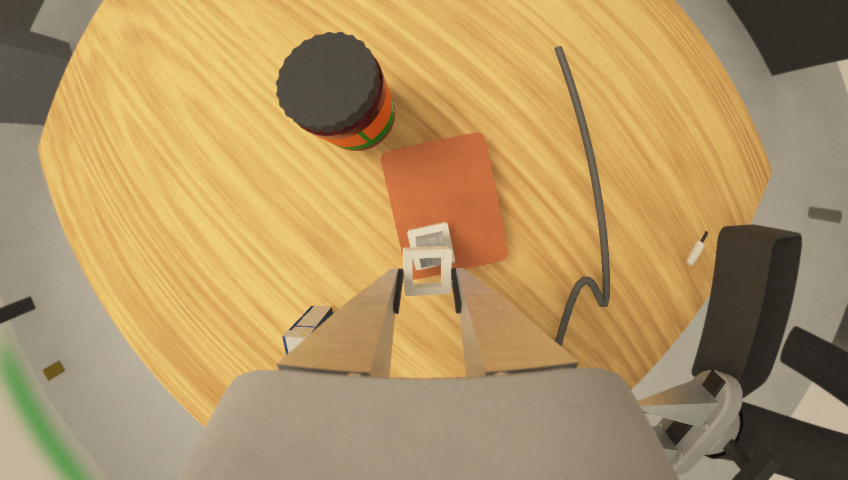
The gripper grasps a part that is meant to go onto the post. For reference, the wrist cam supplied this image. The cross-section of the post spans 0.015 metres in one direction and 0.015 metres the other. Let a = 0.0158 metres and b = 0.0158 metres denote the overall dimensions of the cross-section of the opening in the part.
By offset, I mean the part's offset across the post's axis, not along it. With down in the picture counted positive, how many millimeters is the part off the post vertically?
7.9 mm
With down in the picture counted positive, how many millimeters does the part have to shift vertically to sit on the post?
-7.9 mm
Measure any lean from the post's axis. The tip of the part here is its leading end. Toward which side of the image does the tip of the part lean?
Left
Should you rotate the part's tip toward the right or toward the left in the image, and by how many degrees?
Toward the right, 8°
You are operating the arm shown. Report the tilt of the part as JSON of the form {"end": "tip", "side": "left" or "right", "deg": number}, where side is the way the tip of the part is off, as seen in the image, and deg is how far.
{"end": "tip", "side": "left", "deg": 8}
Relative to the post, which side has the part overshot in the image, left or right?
Left
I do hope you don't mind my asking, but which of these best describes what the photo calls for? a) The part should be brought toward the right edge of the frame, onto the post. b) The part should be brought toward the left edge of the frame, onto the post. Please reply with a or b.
a
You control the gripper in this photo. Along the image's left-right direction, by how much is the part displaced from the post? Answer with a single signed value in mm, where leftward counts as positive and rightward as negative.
+3.1 mm
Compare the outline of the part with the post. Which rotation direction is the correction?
Counterclockwise
